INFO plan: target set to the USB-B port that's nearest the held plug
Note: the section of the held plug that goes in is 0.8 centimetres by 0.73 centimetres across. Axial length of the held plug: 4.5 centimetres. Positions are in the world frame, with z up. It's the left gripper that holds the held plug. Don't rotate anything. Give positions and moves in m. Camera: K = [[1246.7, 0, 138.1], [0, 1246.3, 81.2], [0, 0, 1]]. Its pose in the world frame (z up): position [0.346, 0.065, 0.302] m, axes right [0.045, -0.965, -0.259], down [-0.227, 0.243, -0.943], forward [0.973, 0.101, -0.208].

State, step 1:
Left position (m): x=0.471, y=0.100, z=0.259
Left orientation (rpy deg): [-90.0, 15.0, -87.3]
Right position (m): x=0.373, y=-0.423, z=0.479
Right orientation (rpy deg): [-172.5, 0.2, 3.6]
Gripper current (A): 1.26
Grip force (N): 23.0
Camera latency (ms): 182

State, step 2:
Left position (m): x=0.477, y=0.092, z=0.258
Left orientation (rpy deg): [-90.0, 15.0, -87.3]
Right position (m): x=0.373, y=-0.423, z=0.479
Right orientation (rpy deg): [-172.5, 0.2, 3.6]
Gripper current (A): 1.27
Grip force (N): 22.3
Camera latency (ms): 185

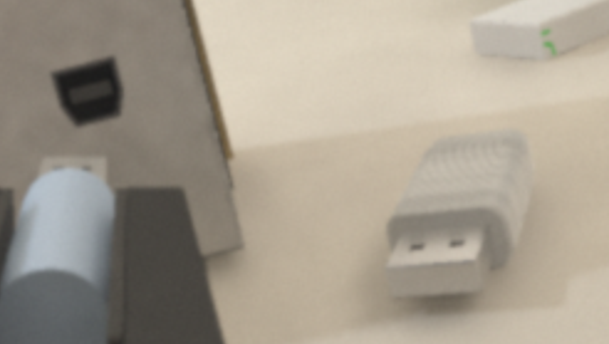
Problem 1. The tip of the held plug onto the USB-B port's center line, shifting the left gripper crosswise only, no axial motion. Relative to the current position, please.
x=0.000, y=-0.002, z=0.005
